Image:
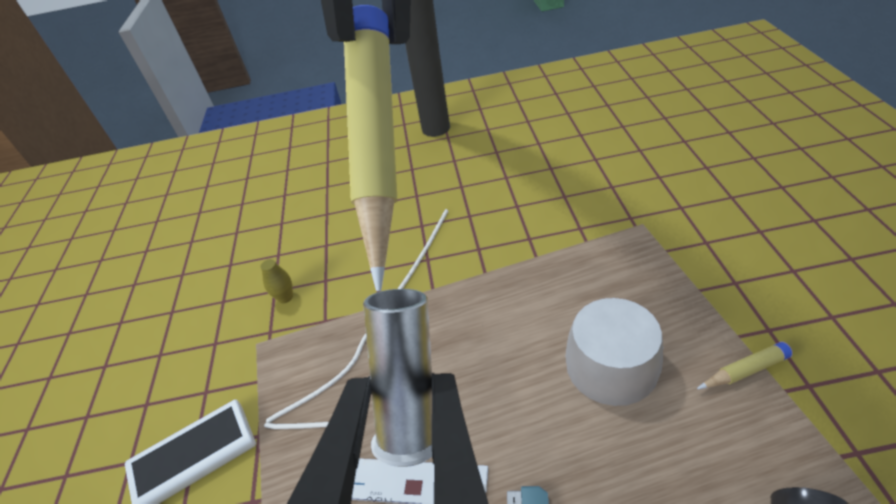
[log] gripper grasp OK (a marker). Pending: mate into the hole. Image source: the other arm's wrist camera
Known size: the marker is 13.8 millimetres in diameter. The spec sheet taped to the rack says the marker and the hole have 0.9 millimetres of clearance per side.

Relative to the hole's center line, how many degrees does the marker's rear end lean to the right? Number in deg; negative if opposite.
2
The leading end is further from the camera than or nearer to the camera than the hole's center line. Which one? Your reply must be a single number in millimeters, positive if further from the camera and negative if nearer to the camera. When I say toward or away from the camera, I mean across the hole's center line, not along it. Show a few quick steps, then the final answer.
Leading end at (378, 290), hole at (395, 299)
Gap along the axis ≈ 1.3 mm
Pushed straight in, it lands at (379, 294)
Its miss has a component of 5.5 px further from the camera
Scale that way ≈ 1.18 px/mm
Offset = 5.5 / 1.18 = 4.7 mm
Final answer: 4.7
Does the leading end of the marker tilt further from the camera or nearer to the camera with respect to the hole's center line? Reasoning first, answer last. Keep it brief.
If it were straight, the marker would be seen about 71° from end-on
It's seen about 95° from end-on
Its rear end leans 95 - 71 = 24° further from the camera, so its leading end points nearer to the camera
Final answer: Nearer
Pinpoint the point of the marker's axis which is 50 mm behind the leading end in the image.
(370, 126)
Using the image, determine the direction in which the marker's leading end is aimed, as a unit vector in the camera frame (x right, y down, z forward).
[0.07, 0.99, -0.15]
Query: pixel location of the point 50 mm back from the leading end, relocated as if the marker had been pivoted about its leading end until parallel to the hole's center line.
(363, 113)
